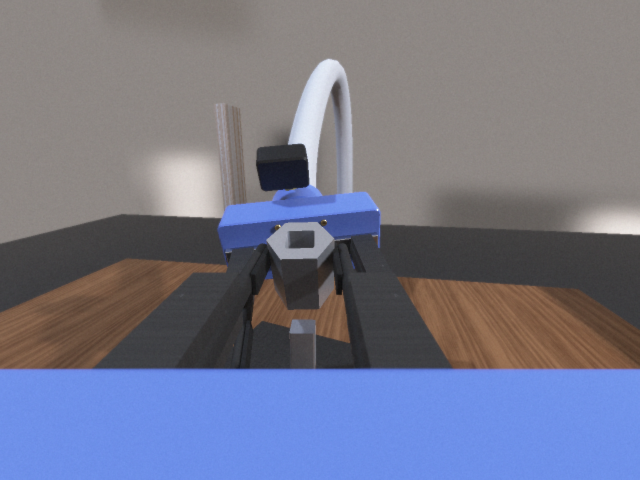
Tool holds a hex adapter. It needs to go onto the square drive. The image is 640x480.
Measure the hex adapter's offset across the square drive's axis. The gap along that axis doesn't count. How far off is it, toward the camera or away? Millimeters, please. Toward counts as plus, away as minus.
-8.3 mm
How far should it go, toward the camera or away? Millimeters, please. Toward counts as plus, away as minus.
+8.3 mm
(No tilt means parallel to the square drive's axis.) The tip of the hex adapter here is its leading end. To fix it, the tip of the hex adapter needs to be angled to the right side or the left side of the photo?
It needs to be angled to the left side.
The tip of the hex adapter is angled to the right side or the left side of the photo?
It is angled to the right side.
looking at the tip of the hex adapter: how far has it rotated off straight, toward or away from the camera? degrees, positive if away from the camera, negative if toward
+21°
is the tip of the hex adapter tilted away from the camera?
yes
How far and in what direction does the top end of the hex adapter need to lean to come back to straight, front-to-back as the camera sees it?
21° away from the camera
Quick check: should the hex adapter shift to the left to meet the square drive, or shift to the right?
It should shift to the left.
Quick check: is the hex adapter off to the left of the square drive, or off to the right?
It's off to the right.
